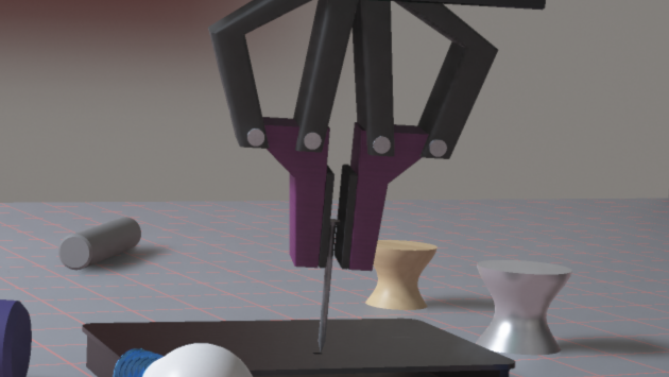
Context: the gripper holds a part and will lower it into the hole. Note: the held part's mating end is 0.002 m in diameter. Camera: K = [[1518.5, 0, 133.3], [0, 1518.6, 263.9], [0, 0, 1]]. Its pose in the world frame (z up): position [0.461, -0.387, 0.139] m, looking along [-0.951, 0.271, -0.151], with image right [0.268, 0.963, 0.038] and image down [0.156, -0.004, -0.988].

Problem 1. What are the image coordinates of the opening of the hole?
(317, 353)

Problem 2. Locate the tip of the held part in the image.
(320, 351)

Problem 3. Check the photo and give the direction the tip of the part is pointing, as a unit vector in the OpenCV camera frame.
[-0.06, 0.97, 0.24]

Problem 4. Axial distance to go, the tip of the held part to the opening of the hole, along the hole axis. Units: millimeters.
1.7 mm

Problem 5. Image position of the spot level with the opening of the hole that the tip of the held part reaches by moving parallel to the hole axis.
(320, 357)

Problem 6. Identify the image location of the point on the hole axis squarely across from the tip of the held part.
(317, 347)

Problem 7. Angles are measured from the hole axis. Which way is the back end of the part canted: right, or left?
It's canted right.

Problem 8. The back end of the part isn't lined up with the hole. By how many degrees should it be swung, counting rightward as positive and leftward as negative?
-1.8°

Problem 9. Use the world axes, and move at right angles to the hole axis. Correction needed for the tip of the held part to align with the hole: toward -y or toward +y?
+y

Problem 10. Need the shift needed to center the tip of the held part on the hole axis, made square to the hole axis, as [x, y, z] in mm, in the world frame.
[-5.4, 1.4, 0.0]

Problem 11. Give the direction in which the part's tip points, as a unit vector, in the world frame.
[-0.09, 0.00, -1.00]

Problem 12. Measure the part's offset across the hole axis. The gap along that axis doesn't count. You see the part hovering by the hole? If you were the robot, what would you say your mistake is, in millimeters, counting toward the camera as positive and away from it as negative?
+5.5 mm

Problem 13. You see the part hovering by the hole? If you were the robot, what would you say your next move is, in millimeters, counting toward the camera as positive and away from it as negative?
-5.5 mm

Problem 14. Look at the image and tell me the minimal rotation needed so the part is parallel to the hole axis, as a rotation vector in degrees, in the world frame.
[0, -5, 0]
